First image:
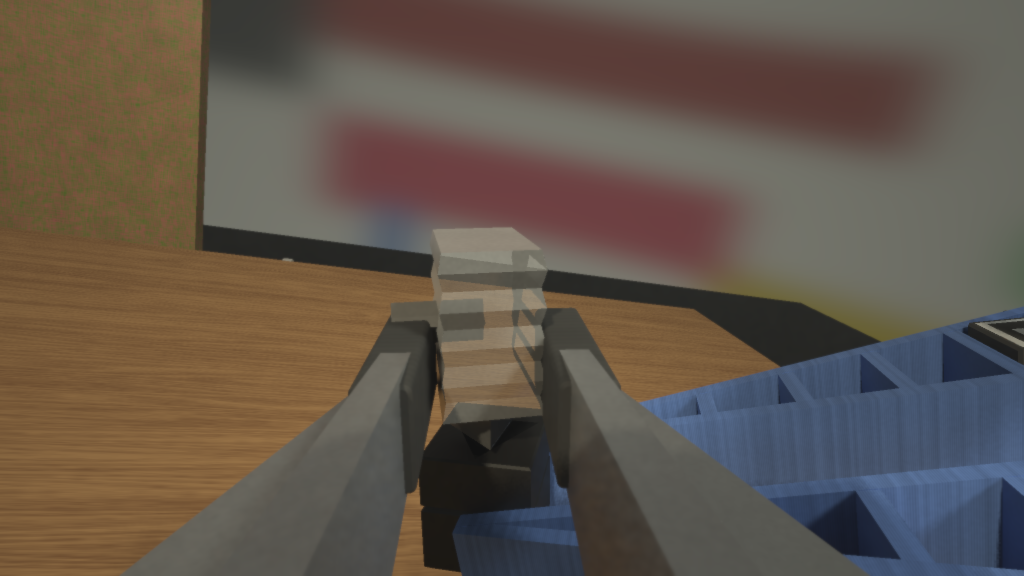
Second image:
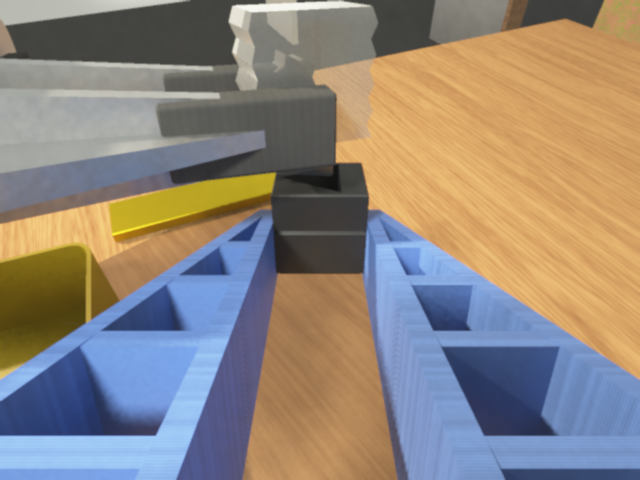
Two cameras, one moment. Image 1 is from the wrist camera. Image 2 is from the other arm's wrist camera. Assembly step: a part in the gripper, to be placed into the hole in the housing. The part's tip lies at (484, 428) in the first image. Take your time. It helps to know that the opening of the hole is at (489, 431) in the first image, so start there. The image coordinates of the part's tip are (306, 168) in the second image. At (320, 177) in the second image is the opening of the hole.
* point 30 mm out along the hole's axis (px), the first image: (485, 280)
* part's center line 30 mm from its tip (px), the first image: (481, 271)
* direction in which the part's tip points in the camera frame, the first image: [0.00, 0.97, 0.25]
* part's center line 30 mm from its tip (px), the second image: (302, 36)
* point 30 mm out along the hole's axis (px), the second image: (320, 49)
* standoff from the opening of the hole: 2.4 mm
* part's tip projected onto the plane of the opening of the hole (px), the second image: (306, 177)
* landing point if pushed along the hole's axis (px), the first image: (484, 439)
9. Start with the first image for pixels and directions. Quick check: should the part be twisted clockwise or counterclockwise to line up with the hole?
clockwise
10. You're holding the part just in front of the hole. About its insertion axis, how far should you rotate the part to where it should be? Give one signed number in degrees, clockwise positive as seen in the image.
+22.8°
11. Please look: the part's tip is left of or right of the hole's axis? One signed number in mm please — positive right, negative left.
-1.0
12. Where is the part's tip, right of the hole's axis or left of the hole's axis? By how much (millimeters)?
left, 1.0 mm
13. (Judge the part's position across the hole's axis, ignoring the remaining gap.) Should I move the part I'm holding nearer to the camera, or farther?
I should move it farther.
